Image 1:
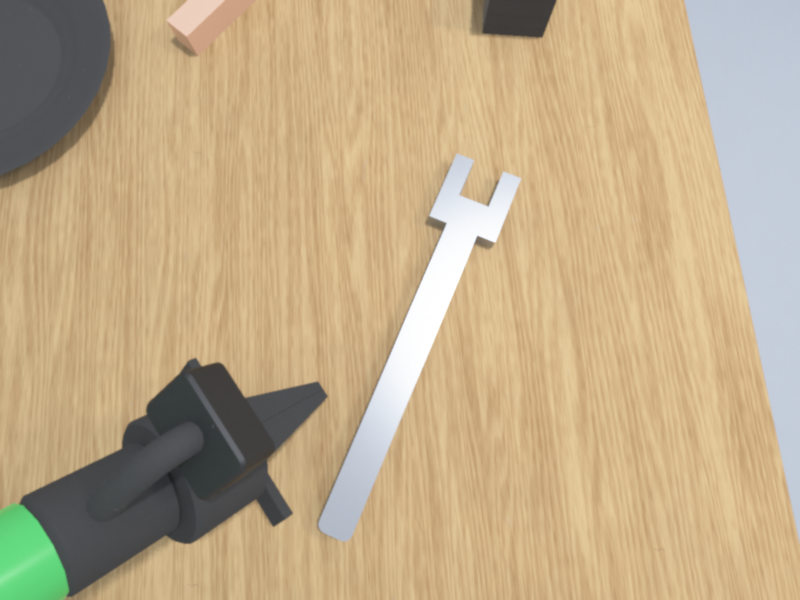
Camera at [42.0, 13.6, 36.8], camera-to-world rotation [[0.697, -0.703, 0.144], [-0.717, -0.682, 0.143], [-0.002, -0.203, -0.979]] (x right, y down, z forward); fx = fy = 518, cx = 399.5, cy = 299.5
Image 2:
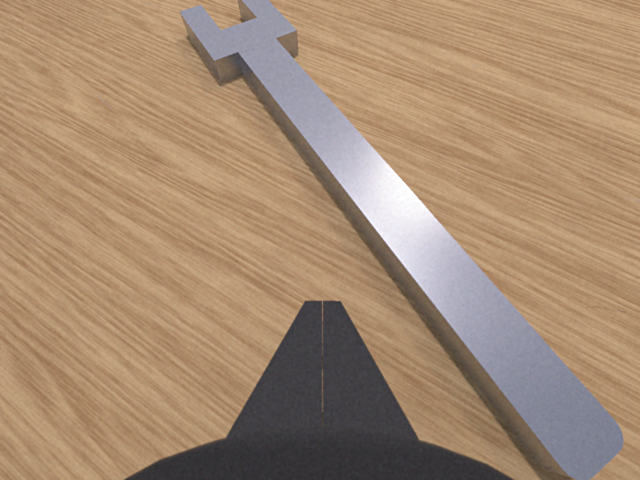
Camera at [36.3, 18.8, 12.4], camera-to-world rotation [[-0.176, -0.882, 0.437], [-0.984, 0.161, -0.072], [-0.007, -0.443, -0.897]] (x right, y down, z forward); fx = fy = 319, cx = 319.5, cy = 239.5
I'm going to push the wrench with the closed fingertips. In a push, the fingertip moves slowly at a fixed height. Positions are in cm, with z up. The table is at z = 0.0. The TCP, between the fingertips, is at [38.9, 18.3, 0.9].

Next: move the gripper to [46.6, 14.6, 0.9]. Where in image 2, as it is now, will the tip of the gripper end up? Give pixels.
[371, 140]

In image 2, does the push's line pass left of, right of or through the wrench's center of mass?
Right of it

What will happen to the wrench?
It slides, and turns counterclockwise by about 15° (seen from above).

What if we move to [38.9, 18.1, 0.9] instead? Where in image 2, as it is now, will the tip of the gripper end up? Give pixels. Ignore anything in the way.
[327, 313]

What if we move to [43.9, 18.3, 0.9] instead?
[301, 200]

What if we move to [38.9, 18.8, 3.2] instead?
[307, 299]

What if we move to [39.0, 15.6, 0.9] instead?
[395, 297]
